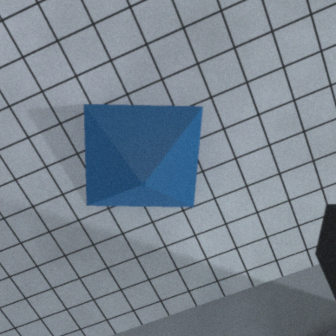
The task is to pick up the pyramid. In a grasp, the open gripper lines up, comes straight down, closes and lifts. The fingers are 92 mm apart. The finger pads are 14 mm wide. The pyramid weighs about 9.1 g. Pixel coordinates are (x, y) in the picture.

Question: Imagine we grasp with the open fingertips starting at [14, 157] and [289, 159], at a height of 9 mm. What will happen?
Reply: It slips out of the fingers as they lift.
